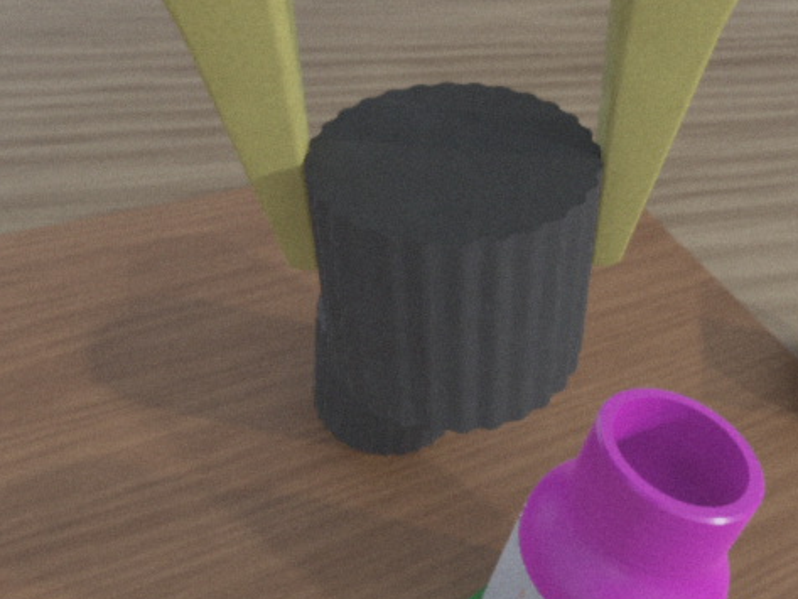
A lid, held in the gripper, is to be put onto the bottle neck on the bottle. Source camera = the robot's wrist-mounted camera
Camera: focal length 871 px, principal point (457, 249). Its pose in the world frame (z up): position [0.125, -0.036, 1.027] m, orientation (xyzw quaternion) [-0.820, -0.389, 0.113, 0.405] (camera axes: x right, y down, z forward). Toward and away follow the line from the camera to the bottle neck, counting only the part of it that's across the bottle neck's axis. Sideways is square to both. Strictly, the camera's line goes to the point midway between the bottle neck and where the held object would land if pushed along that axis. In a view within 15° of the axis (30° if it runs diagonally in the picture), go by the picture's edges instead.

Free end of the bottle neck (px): (680, 448)
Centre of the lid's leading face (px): (455, 334)
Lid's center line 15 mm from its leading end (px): (454, 242)
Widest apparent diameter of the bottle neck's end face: 178 px
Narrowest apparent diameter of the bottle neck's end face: 104 px
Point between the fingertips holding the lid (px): (454, 257)
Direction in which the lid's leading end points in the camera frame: [0.00, 0.78, 0.63]
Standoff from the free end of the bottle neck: 13 mm
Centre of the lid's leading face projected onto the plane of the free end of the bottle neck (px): (429, 408)
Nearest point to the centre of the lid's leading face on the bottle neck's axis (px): (719, 380)

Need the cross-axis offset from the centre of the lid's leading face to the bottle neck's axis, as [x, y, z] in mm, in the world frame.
[24.5, 27.4, -4.9]

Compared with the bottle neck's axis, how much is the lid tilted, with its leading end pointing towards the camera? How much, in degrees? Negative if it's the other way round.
-11

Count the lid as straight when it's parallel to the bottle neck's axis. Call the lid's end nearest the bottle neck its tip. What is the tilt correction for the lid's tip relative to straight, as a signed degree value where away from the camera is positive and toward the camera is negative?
-11°

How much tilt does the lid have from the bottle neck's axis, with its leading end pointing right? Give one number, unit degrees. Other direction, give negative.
+12

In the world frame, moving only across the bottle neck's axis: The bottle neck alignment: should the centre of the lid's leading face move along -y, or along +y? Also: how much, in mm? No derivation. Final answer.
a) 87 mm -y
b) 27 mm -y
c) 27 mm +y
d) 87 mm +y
c

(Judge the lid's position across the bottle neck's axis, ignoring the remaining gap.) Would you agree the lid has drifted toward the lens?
Yes

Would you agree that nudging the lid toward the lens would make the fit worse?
Yes

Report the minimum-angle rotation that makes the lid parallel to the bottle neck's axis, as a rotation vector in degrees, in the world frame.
[-14, 7, -1]
